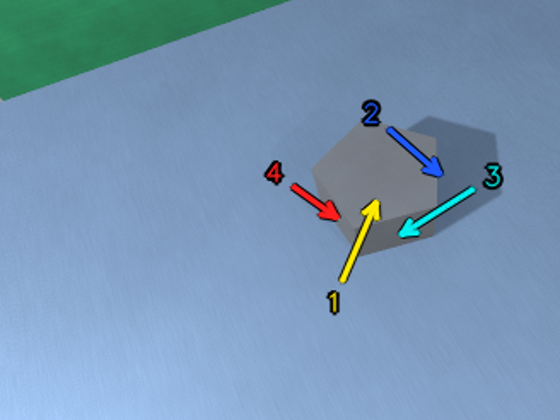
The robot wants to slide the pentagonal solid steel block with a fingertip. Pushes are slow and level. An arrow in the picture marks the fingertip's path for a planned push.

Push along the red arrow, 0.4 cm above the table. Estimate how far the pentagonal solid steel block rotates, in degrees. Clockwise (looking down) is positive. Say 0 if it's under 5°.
-30
